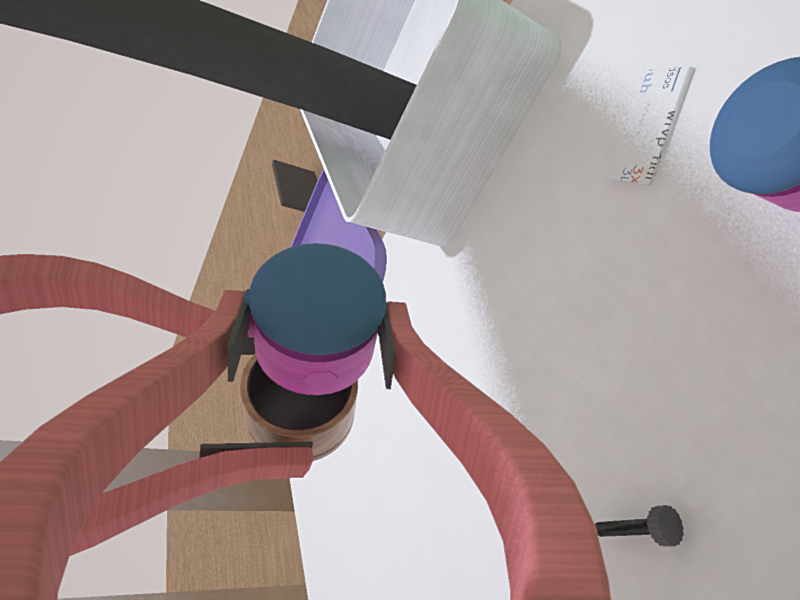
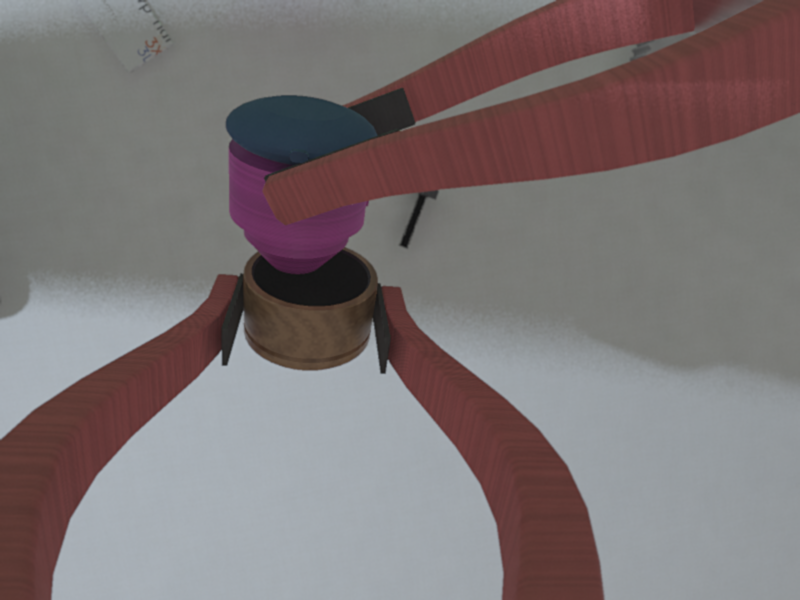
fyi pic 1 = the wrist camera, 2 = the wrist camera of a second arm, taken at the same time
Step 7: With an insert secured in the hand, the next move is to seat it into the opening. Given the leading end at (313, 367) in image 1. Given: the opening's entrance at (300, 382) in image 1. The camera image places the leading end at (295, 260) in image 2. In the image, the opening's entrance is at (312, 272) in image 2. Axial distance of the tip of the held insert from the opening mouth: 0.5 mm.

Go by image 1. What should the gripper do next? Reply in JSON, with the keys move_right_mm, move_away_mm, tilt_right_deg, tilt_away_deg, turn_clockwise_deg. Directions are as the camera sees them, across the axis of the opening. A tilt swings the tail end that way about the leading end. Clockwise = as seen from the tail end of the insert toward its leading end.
{"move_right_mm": -4.7, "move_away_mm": -5.7, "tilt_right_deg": -2, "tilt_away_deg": 0, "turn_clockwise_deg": 0}
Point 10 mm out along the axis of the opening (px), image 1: (300, 367)
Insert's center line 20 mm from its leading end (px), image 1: (316, 336)
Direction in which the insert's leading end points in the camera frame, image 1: [-0.15, 0.61, 0.77]
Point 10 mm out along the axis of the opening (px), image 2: (314, 244)
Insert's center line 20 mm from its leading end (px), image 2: (298, 202)
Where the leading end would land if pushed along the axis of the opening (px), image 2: (295, 262)
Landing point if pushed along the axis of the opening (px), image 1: (313, 368)
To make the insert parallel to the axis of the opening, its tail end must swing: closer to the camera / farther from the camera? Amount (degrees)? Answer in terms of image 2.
2 degrees closer
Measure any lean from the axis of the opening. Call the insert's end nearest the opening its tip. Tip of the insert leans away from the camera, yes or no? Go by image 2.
No
